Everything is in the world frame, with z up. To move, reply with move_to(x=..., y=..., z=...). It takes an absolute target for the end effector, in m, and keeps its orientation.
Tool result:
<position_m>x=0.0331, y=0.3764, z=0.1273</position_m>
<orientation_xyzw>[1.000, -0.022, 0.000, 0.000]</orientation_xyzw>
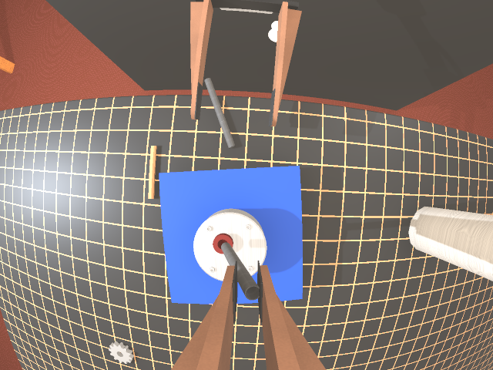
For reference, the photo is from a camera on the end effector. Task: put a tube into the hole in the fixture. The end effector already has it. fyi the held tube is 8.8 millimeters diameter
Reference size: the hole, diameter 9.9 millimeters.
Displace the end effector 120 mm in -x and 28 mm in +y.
move_to(x=-0.0869, y=0.4044, z=0.1273)

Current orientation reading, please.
[1.000, -0.022, 0.000, 0.000]
